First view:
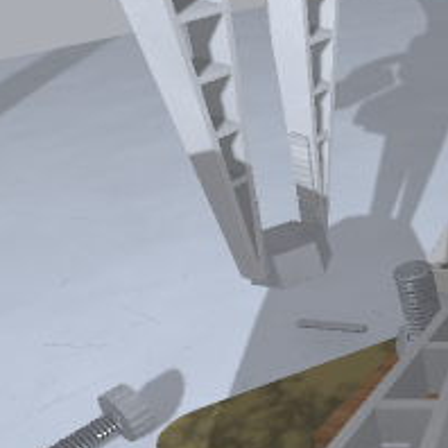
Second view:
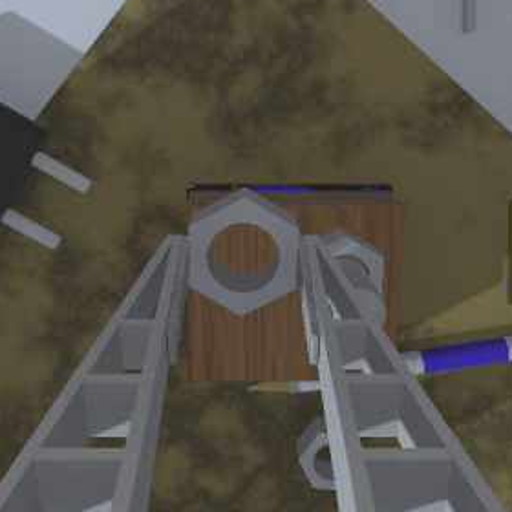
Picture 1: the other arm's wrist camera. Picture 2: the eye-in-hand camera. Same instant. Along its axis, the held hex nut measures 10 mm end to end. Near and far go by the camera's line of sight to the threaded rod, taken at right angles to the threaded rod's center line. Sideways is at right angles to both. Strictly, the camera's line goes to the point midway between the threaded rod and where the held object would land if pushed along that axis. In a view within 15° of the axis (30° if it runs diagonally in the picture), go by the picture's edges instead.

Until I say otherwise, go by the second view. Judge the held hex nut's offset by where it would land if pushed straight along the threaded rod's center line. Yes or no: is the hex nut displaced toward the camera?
Yes

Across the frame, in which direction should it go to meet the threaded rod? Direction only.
right
